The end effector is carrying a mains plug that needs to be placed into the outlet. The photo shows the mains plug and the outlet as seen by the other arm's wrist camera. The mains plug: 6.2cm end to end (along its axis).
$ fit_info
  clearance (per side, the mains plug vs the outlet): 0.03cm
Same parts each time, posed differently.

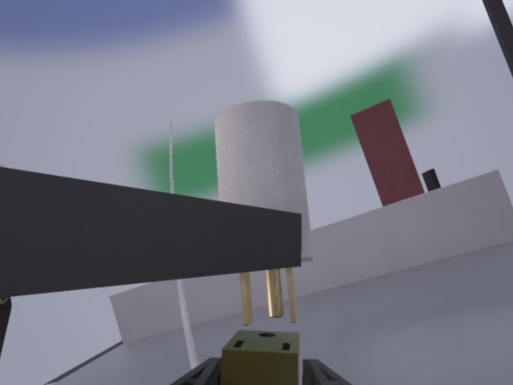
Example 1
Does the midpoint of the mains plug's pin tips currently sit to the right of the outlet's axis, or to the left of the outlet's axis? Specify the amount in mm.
2.5 mm right
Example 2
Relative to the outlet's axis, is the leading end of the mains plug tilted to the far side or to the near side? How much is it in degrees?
4 degrees to the near side
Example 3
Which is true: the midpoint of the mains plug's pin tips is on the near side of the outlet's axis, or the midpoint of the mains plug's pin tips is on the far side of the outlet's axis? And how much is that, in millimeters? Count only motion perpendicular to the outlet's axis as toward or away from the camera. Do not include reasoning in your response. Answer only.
1.4 mm to the far side
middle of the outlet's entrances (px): (264, 340)

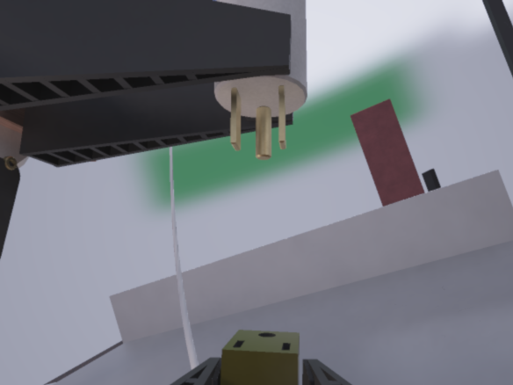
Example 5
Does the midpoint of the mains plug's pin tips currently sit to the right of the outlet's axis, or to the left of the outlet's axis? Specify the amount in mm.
2.3 mm left
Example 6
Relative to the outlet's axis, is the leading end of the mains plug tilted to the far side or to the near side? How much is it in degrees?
0 degrees
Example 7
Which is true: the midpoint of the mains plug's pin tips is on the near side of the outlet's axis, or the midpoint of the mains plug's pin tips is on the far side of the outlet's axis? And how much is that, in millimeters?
5.5 mm to the near side
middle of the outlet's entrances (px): (264, 340)
